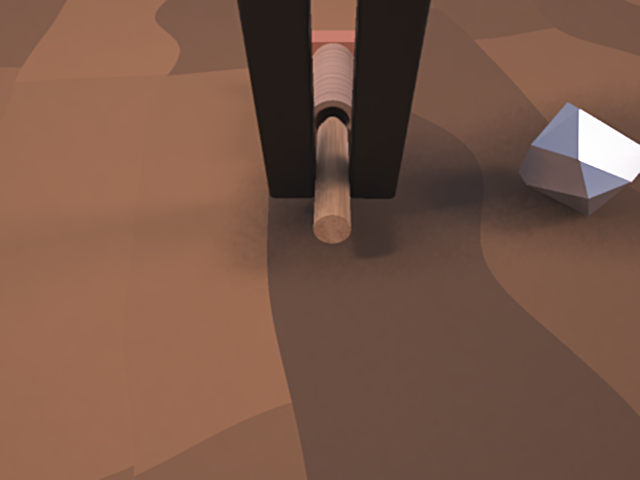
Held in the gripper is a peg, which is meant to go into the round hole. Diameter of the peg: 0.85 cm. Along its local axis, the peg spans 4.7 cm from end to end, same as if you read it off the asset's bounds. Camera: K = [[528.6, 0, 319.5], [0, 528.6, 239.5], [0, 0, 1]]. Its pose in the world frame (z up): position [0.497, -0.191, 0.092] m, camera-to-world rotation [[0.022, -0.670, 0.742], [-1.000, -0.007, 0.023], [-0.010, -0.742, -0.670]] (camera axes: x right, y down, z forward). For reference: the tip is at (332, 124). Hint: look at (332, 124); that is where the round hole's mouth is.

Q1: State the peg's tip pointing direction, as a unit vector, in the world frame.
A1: [1.00, 0.00, 0.00]

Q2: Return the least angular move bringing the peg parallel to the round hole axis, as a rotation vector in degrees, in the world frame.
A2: [0, 0, 0]

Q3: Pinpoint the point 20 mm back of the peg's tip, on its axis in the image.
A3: (332, 162)

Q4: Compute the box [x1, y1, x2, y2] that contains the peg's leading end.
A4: [324, 117, 340, 131]

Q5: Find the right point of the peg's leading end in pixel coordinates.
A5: (340, 124)

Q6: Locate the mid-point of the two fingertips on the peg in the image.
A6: (332, 186)

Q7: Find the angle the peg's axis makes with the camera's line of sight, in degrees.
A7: 30 degrees

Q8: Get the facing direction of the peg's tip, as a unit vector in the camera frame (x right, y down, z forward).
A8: [0.02, -0.67, 0.74]

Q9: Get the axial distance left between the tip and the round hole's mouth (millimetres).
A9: 0.2 mm

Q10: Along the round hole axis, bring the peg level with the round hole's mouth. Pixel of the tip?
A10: (332, 124)

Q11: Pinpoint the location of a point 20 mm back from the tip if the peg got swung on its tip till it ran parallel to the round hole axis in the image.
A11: (332, 162)

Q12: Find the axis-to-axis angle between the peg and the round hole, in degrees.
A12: 0 degrees
